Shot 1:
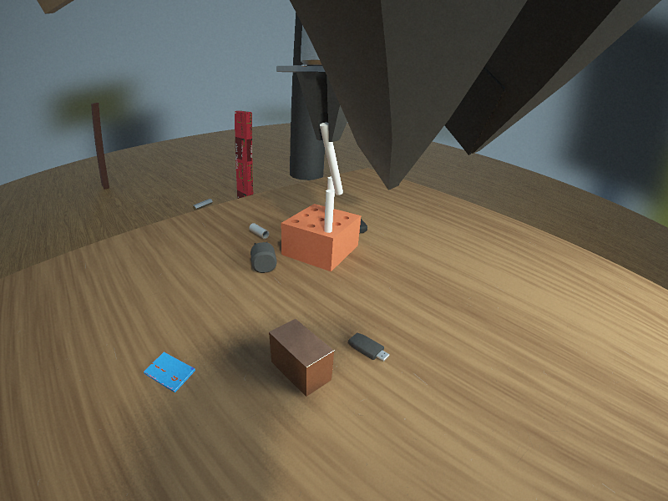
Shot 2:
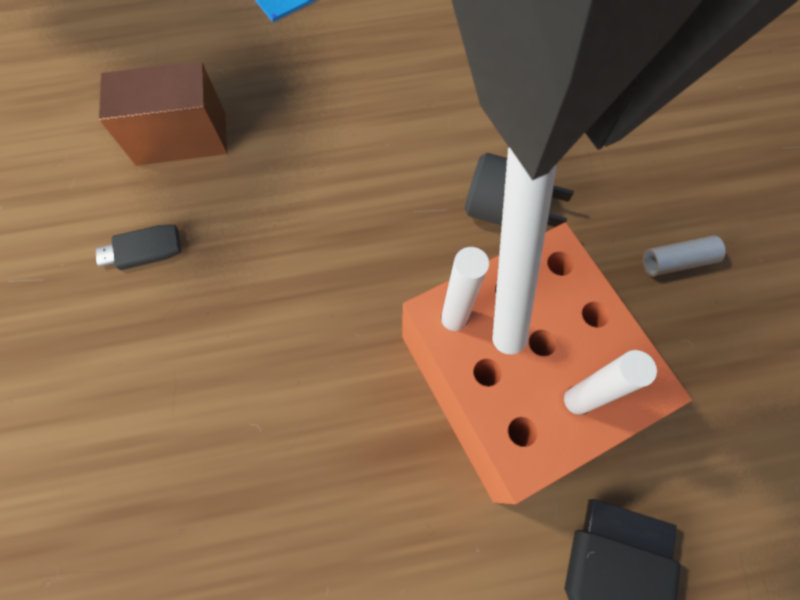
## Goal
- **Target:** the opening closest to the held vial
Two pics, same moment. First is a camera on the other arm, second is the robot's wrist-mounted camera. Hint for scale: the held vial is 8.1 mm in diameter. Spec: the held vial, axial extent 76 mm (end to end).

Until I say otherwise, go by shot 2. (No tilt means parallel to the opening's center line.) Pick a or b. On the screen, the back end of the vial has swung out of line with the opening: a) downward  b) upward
b
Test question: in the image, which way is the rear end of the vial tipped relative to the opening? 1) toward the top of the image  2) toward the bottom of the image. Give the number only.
1
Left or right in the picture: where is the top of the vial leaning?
Left
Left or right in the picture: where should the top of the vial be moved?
Right
